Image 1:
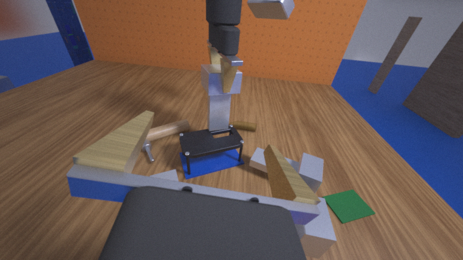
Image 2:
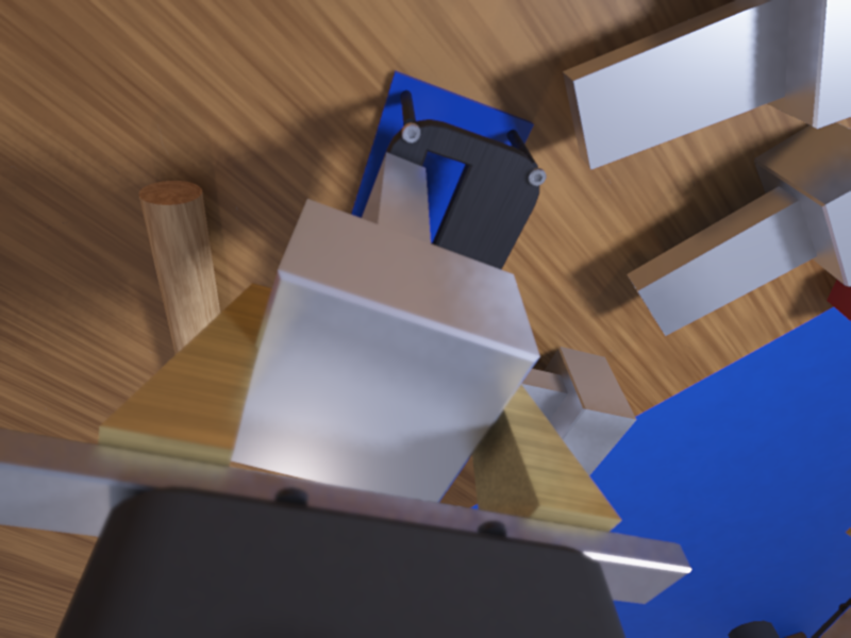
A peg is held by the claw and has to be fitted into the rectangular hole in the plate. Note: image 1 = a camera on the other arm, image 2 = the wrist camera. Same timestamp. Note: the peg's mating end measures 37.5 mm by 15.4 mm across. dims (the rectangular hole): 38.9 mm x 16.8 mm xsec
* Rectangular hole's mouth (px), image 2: (430, 205)
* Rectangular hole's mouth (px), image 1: (222, 133)

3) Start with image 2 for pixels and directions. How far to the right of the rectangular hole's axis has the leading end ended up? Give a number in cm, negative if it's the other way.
-1.65

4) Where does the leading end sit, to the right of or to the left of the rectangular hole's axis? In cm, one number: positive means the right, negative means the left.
-1.65
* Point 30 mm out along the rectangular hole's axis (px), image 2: (437, 242)
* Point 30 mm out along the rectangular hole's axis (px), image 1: (223, 119)

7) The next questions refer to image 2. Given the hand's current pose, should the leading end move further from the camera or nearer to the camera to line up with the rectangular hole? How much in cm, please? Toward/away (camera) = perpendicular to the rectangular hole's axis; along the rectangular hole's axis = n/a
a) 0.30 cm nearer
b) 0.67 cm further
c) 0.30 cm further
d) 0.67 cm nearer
c
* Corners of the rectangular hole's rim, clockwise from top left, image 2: (427, 152), (469, 166), (433, 252), (394, 241)
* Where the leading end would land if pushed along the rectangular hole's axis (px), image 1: (217, 128)
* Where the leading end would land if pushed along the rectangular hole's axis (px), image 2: (388, 202)
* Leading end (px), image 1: (217, 127)

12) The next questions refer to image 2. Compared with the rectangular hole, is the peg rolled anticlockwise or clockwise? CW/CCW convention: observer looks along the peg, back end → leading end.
Clockwise

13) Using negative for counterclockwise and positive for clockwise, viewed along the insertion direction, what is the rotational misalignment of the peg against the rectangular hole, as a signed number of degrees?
+3°
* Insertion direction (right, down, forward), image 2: [-0.06, -0.61, 0.79]

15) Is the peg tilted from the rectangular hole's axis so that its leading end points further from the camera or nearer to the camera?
Further

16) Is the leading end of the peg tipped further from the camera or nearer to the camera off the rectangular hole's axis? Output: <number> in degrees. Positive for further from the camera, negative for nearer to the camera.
+3
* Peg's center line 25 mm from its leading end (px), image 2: (385, 233)
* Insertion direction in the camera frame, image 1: [-0.08, 0.80, 0.59]
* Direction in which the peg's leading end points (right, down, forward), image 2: [-0.02, -0.57, 0.82]
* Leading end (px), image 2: (388, 204)
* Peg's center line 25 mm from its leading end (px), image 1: (218, 116)

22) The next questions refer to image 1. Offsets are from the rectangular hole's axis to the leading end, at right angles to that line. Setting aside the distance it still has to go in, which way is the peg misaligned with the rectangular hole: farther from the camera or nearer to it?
Farther
